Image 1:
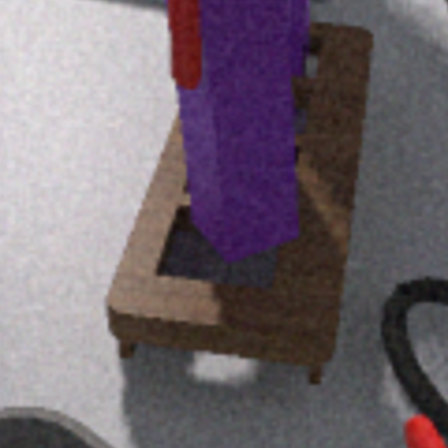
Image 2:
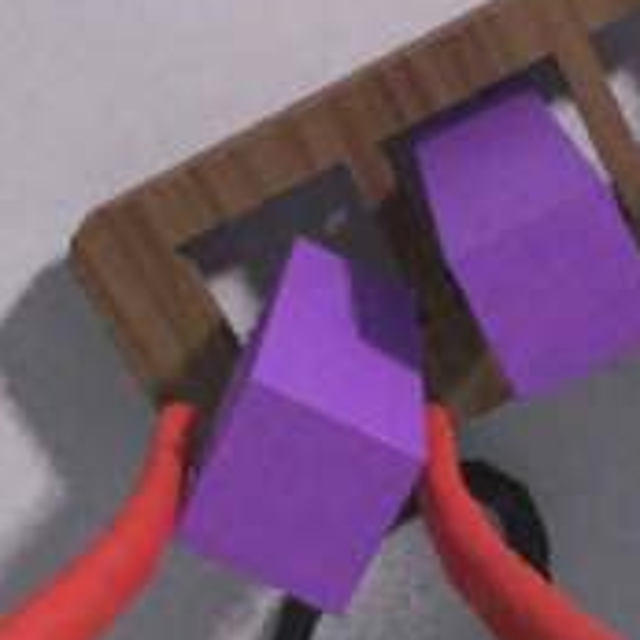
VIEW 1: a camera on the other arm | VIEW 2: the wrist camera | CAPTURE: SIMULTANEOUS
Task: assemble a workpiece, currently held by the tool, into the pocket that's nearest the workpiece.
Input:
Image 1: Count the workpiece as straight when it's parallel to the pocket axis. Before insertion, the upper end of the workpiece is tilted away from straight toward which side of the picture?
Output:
Left
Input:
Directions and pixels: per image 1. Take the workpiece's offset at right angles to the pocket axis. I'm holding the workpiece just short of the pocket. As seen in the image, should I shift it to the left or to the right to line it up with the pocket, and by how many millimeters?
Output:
To the left, 4.8 mm
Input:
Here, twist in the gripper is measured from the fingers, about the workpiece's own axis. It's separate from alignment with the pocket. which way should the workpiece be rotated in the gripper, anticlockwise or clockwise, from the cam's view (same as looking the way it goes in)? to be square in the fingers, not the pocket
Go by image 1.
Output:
anticlockwise
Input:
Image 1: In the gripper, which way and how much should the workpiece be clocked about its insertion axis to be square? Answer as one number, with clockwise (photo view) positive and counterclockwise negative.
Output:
-26°
